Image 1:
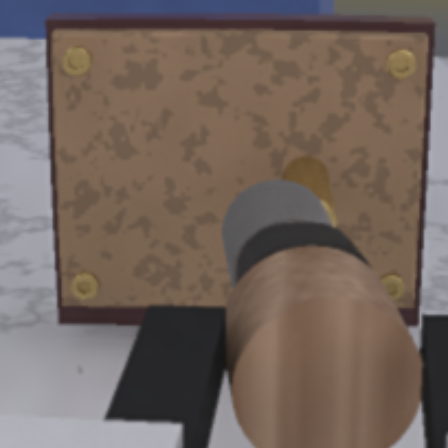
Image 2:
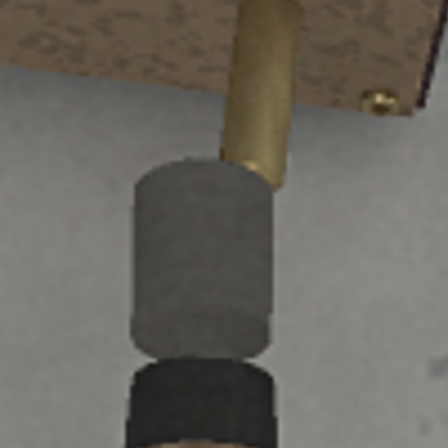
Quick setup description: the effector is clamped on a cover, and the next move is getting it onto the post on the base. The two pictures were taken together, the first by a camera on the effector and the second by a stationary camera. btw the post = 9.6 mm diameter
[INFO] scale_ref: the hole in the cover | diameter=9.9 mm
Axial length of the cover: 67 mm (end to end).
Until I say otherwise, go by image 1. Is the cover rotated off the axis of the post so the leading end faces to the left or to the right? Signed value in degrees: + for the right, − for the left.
-6
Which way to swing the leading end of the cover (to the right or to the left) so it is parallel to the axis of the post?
right
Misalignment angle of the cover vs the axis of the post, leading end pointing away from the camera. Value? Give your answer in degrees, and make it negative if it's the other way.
0
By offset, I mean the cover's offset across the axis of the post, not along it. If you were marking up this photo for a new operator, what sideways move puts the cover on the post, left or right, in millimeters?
Right, 6.6 mm
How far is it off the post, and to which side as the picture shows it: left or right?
6.6 mm to the left
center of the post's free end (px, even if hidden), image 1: x=311, y=225
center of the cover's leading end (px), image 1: x=275, y=230
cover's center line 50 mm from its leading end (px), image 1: x=312, y=339
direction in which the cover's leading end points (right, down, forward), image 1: [-0.17, -0.35, 0.92]
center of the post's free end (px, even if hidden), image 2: x=249, y=188
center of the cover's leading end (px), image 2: x=203, y=191
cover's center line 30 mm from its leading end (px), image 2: x=200, y=379
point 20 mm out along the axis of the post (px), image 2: x=235, y=312
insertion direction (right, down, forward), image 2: [0.15, -0.88, 0.45]
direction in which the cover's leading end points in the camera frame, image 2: [0.06, -0.88, 0.47]
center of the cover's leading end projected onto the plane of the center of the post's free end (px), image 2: x=203, y=184
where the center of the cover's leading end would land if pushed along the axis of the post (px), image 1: x=275, y=228
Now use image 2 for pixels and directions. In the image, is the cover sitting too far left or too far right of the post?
Left
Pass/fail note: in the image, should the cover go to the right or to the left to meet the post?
To the right
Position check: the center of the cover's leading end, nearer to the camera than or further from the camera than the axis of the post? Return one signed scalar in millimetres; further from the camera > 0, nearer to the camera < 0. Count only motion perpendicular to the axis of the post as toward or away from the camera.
0.5
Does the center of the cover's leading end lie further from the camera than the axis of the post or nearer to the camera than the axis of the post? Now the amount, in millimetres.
further, 0.5 mm
